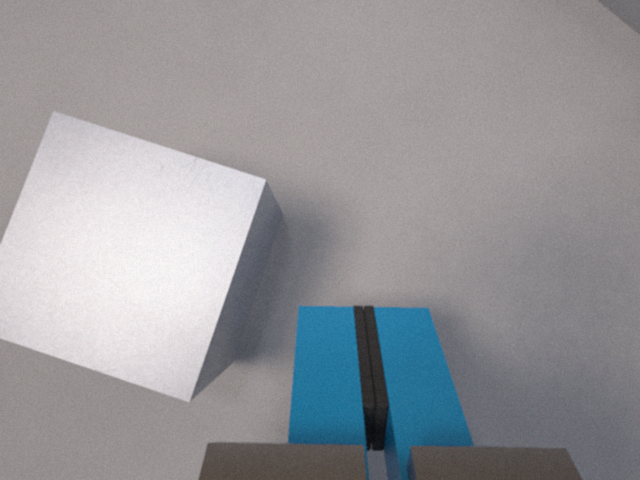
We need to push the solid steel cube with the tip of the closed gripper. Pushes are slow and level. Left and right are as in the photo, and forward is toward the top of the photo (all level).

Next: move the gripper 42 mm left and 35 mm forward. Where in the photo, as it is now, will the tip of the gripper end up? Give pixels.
[184, 178]

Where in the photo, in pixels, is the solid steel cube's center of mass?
[159, 258]

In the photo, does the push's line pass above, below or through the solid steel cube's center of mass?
Above it

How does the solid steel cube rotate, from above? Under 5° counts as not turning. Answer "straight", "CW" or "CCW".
CCW

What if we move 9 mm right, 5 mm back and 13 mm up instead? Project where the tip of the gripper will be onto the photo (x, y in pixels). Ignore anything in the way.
[412, 358]

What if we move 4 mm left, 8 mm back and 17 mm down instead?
[342, 351]
